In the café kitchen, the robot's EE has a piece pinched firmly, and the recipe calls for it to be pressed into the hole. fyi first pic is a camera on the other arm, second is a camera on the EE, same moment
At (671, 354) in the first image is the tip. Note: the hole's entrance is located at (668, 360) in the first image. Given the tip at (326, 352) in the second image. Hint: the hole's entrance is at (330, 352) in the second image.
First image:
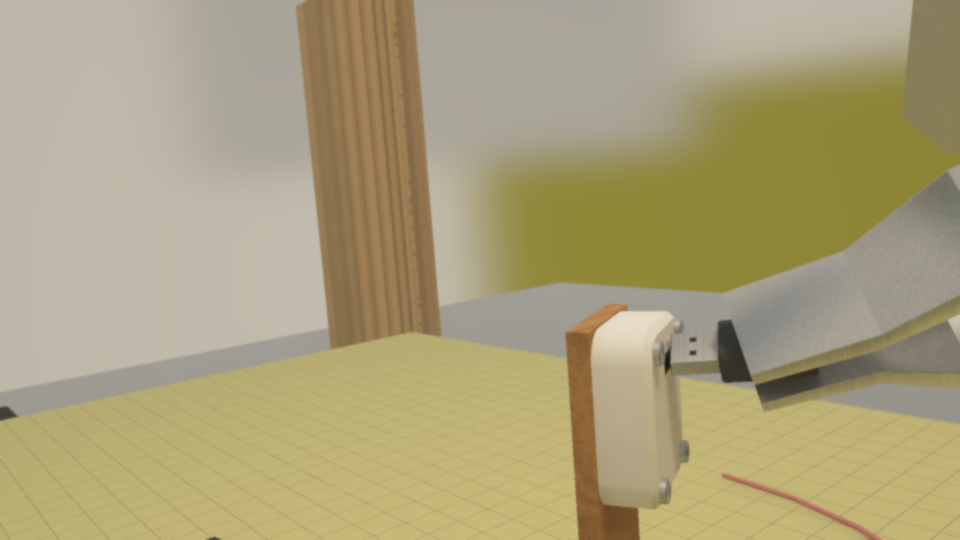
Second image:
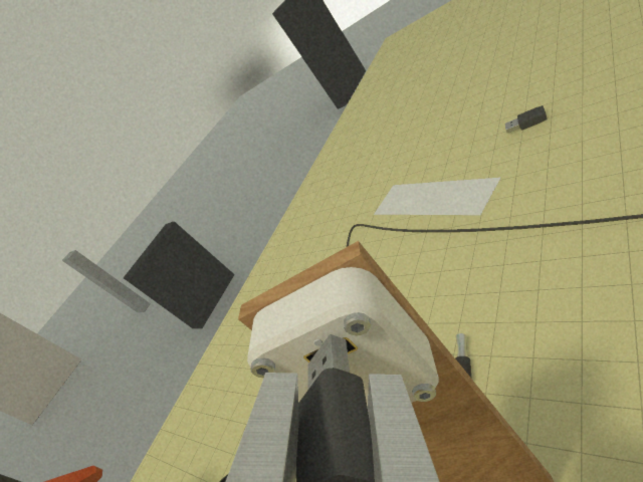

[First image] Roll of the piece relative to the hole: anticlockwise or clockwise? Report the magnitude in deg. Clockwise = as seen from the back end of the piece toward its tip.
27° anticlockwise
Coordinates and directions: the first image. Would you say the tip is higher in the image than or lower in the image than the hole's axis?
Higher
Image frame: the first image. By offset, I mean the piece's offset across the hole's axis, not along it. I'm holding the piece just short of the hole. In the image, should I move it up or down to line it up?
down
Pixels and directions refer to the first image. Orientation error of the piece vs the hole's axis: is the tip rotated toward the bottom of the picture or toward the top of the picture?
Down
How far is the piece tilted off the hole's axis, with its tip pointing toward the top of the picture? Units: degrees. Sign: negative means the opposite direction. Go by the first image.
-5
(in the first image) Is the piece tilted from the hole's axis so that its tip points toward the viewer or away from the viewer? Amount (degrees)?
4° toward
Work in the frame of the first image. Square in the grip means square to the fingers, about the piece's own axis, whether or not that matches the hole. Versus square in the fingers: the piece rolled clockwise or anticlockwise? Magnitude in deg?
28° clockwise
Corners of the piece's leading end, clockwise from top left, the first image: (670, 333), (673, 346), (672, 376), (669, 362)
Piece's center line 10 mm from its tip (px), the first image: (711, 351)
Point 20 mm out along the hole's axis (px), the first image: (749, 362)
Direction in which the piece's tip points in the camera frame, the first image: [-0.94, 0.10, 0.34]
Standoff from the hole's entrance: 0.8 mm
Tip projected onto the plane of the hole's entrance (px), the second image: (326, 349)
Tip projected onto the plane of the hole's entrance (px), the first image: (668, 354)
